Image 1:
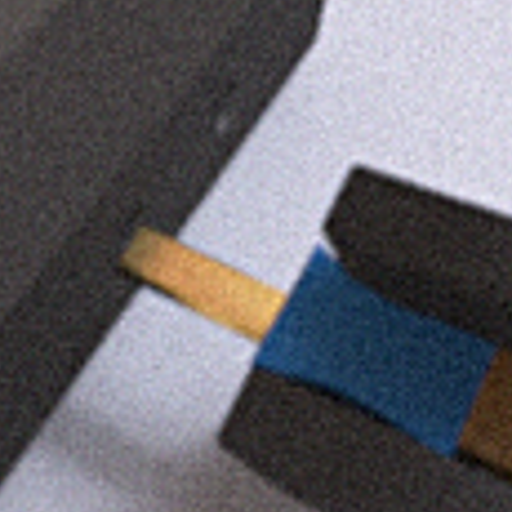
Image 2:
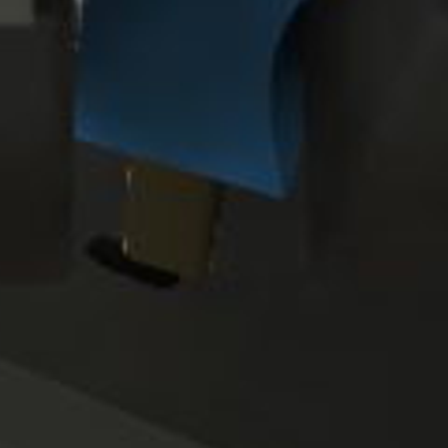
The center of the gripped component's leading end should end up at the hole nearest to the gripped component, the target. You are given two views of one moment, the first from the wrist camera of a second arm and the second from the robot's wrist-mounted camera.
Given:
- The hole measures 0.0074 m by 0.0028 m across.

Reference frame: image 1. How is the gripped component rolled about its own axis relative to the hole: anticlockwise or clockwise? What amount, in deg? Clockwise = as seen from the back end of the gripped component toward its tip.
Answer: anticlockwise, 6°
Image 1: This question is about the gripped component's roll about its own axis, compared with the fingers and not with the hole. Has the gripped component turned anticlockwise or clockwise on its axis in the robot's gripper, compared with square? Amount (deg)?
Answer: clockwise, 19°
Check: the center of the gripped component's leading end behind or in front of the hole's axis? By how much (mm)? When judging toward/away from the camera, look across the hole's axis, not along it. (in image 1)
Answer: in front, 1.2 mm
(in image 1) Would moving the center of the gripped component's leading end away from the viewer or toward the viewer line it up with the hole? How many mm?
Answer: away, 1.2 mm
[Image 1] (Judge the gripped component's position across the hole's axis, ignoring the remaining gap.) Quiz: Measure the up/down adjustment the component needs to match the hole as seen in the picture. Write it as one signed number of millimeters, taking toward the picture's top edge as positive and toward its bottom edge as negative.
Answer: +2.2 mm
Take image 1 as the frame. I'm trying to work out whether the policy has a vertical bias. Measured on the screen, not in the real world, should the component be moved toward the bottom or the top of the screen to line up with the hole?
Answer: Top
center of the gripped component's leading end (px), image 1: [130, 249]
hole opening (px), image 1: [128, 226]
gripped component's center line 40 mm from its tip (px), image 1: [486, 423]
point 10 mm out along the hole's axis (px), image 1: [208, 264]
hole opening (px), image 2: [134, 261]
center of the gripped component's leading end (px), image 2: [167, 258]
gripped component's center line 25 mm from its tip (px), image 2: [191, 28]
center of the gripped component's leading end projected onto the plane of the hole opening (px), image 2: [166, 271]
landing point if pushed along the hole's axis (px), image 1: [116, 242]
